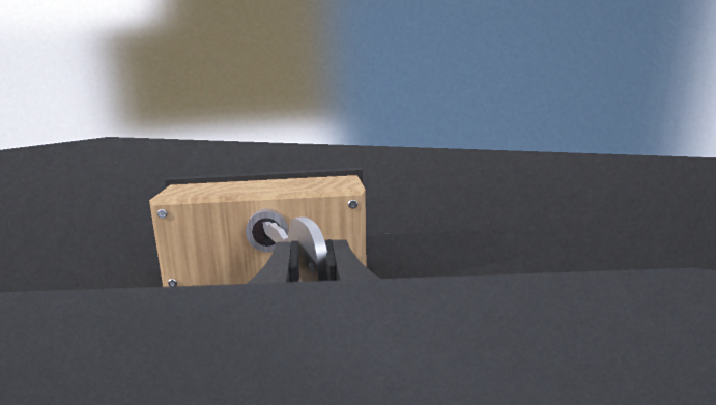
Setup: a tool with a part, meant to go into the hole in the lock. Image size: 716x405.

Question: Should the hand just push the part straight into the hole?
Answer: No. Tilt the part's back end 20.8° left and 7.2° away from the camera, pivoting on its tip. Shift the part 1 mm right and 4 mm away from the camera. Then push it straight in.
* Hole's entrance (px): [266, 232]
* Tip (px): [265, 224]
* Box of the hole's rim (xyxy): [263, 224, 270, 239]
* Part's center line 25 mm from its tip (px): [286, 241]
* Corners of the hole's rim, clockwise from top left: [263, 224], [269, 224], [270, 239], [264, 239]
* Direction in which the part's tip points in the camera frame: [-0.36, -0.28, 0.89]
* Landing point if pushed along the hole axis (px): [266, 223]
